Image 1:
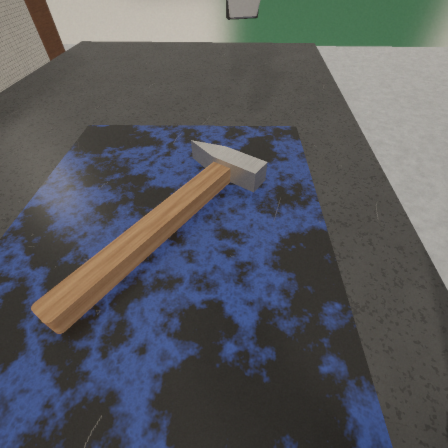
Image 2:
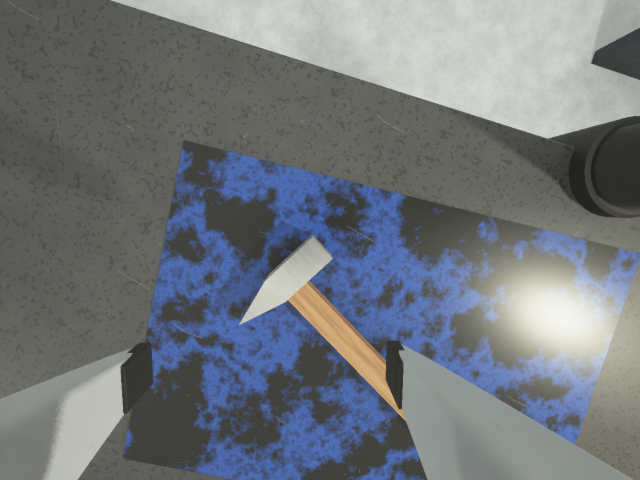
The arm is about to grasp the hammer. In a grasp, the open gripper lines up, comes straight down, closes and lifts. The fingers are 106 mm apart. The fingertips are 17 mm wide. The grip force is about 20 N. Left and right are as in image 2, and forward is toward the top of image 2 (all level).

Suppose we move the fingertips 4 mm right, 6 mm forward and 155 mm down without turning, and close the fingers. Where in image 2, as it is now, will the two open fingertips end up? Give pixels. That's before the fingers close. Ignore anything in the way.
[235, 274] and [350, 274]

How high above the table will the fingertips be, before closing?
8 mm

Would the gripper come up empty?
No

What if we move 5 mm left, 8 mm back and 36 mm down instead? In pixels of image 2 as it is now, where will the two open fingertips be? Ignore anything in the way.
[174, 345] and [361, 343]

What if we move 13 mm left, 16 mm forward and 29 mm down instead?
[151, 307] and [349, 306]

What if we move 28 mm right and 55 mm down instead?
[239, 319] and [408, 318]

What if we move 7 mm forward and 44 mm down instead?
[187, 314] and [368, 313]

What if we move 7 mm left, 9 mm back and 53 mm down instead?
[182, 335] and [353, 334]

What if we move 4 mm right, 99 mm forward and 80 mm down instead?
[207, 160] and [367, 162]

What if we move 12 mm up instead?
[139, 376] and [392, 373]

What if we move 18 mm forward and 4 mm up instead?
[146, 328] and [388, 326]
